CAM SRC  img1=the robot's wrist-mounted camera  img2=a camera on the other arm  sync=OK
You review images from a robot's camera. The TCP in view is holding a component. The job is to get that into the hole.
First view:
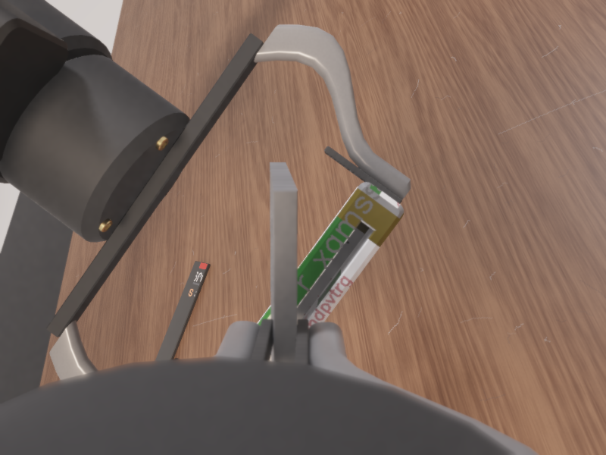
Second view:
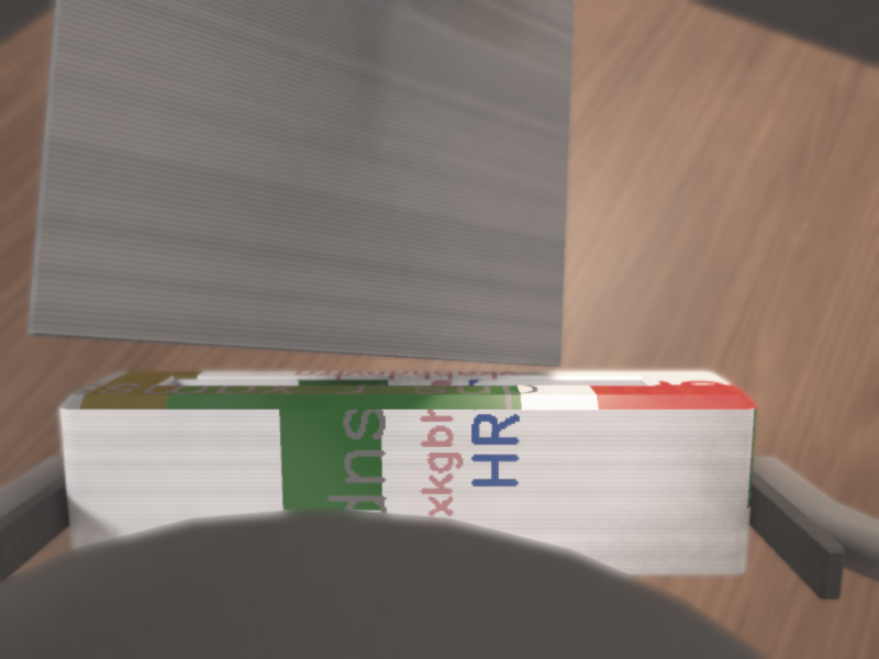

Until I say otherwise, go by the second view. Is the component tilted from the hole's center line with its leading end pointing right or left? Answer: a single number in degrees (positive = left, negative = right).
4
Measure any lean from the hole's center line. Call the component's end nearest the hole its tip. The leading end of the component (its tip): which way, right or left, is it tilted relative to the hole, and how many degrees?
Left, 4°
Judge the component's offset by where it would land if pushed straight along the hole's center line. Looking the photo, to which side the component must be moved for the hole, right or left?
Right
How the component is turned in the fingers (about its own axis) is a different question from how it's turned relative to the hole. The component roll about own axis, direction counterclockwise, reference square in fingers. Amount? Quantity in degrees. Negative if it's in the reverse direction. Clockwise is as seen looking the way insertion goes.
0
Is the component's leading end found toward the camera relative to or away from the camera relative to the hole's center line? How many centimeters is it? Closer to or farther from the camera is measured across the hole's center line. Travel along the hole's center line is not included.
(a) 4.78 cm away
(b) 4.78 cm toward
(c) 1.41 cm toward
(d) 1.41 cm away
c
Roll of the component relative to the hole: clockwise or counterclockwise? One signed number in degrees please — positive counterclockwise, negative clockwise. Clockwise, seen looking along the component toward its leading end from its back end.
36
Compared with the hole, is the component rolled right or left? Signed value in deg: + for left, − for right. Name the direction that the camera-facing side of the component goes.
-36
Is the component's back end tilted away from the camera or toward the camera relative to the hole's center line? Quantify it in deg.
Away, 13 degrees
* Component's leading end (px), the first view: x=277, y=271
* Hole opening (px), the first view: x=304, y=310
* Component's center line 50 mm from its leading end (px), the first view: x=284, y=341
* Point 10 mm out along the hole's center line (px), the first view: x=302, y=317
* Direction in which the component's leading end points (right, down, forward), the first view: [-0.08, -0.22, 0.97]
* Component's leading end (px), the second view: x=348, y=354
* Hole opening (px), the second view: x=407, y=380
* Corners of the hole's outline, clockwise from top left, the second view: x=161, y=384, x=174, y=376, x=641, y=376, x=650, y=384
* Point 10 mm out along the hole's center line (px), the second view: x=406, y=312
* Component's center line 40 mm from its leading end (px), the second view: x=365, y=41
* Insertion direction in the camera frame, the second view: [0.00, 0.99, 0.16]
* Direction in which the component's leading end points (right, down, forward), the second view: [-0.05, 1.00, -0.07]
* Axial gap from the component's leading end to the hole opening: 0.68 cm
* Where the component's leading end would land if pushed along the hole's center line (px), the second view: x=349, y=407
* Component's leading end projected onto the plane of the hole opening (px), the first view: x=280, y=268
